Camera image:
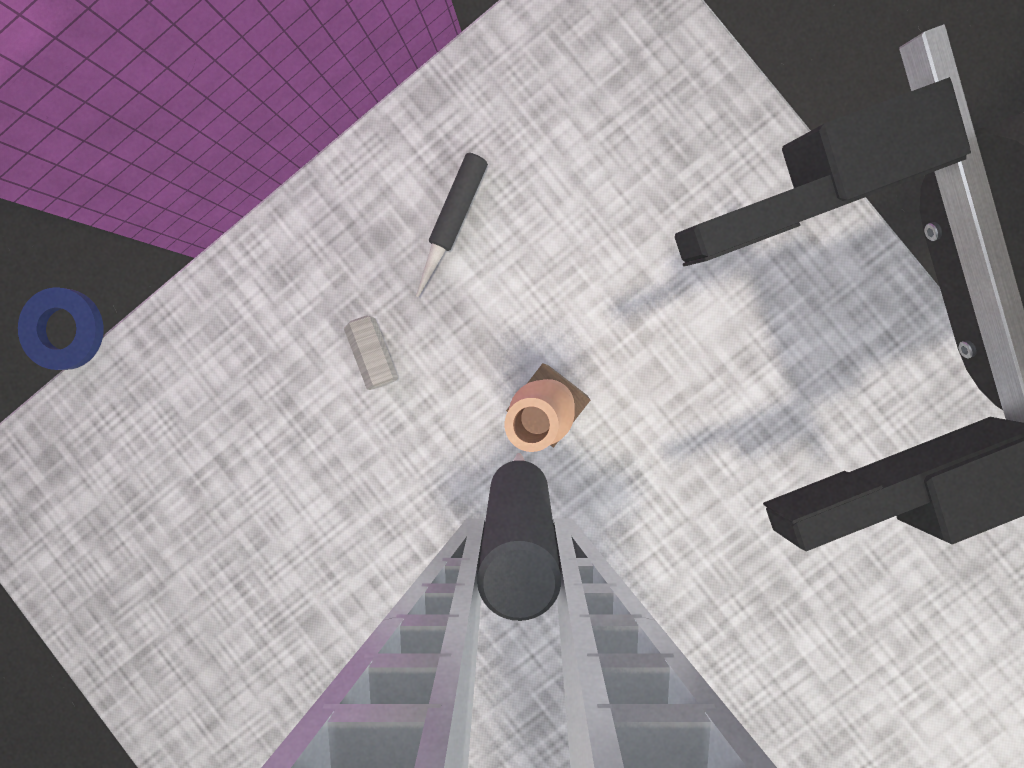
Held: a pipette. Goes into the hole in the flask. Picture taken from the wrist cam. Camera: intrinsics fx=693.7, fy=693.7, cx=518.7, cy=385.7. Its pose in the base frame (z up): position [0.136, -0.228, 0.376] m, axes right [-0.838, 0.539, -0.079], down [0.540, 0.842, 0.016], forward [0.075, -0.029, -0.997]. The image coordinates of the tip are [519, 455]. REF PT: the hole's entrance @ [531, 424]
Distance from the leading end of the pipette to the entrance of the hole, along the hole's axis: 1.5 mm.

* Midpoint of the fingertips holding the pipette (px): [519, 534]
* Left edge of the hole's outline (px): [513, 424]
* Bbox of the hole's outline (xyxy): [513, 406, 549, 443]
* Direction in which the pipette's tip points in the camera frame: [0.00, -0.14, 0.99]
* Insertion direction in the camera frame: [0.08, -0.02, 1.00]
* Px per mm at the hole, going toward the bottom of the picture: 3.7
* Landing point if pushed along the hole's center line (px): [519, 455]
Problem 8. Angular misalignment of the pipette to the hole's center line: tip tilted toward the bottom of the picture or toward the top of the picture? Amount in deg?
7 deg up
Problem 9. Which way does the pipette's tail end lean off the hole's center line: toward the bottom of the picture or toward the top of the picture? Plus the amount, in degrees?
7 deg down
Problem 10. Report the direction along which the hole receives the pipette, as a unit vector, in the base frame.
[0.00, 0.00, -1.00]
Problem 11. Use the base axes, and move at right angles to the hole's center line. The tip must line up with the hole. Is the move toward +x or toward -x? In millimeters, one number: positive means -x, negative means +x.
+7.1
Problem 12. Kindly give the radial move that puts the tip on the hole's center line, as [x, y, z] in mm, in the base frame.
[-7.1, -5.2, 0.0]
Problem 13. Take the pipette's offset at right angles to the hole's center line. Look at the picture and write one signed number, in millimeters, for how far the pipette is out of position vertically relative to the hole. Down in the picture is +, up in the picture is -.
+8.2 mm
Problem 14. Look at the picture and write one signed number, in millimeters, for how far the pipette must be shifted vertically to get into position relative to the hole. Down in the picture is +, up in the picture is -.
-8.2 mm
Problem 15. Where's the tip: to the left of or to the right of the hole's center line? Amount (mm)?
3.2 mm left
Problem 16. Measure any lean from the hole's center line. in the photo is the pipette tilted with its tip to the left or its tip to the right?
left
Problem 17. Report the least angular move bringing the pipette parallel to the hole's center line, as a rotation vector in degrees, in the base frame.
[9, 0, 0]
